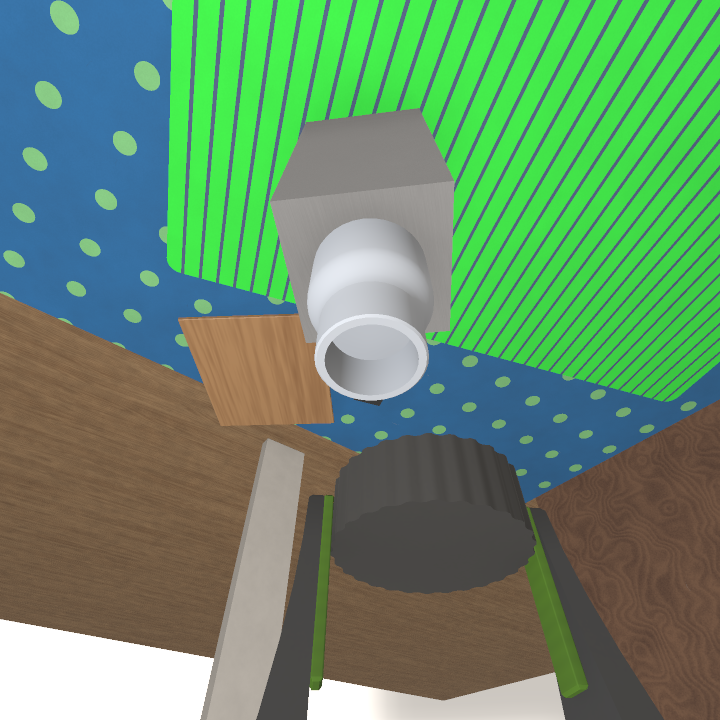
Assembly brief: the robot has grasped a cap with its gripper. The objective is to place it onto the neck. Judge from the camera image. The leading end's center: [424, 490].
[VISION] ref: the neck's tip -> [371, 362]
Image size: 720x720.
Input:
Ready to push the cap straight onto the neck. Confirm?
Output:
Not yet. Move the cap 11 mm left and 1 mm closer to the camera. Then slide it straight on.
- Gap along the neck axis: 44 mm
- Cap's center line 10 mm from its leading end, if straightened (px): [430, 533]
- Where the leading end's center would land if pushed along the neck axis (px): [409, 362]
